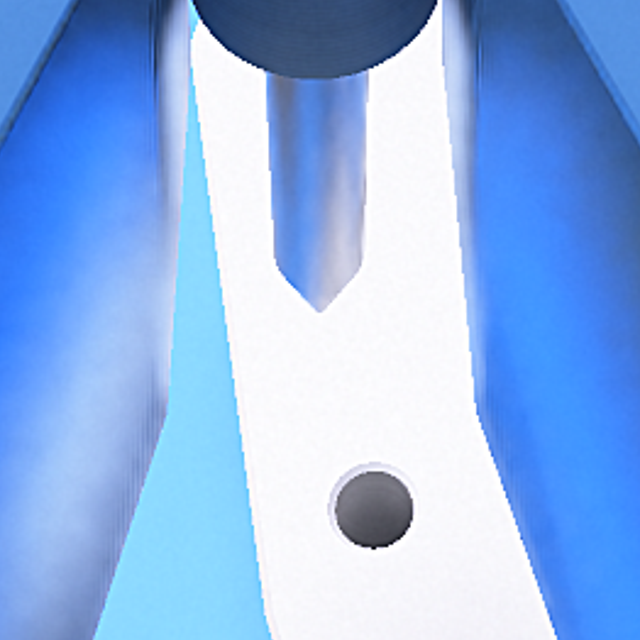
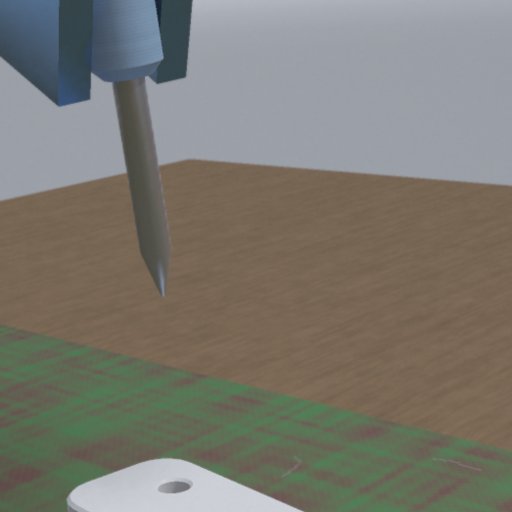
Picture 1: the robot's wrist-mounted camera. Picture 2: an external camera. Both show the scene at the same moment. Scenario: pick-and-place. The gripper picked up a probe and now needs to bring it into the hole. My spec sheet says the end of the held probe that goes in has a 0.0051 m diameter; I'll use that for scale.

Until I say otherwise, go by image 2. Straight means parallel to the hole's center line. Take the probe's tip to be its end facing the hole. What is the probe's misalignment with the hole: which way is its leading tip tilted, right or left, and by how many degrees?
Right, 5 degrees
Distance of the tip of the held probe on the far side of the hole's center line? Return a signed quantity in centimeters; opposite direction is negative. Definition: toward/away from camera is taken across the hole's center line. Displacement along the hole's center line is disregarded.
-0.03
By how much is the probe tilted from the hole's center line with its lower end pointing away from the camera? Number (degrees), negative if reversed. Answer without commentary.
3
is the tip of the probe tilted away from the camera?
yes
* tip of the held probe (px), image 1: [319, 306]
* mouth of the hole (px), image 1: [373, 507]
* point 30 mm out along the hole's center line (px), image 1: [332, 338]
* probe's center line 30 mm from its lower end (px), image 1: [316, 46]
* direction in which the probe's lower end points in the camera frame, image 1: [0.02, 0.58, 0.82]
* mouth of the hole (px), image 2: [173, 485]
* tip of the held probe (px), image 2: [163, 295]
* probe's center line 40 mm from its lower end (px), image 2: [122, 44]
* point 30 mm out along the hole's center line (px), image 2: [160, 314]
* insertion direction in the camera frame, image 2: [0.06, 0.96, 0.28]
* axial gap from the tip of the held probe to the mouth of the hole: 3.32 cm
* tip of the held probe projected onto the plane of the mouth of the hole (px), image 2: [178, 485]
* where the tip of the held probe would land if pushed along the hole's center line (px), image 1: [367, 498]
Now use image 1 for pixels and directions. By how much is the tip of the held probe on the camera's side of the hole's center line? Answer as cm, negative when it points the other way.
-0.07
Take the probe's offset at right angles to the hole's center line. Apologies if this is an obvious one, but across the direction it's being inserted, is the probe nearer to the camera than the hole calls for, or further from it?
further
